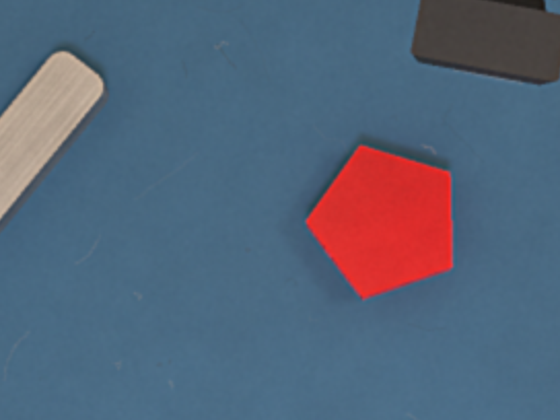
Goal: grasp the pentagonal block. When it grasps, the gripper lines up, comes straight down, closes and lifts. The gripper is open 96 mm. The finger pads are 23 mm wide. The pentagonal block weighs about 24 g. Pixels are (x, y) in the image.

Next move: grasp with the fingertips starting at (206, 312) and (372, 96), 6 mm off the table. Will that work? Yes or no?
No
